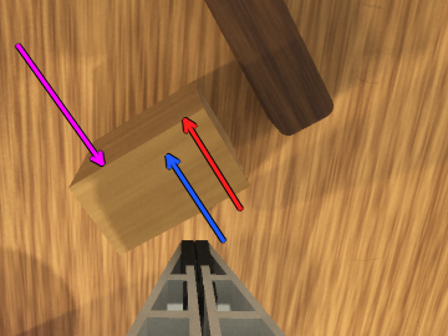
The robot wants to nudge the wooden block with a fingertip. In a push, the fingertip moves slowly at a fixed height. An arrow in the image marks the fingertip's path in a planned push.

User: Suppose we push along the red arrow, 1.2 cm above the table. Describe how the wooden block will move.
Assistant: It slides, and turns counterclockwise by about 55° (seen from above).
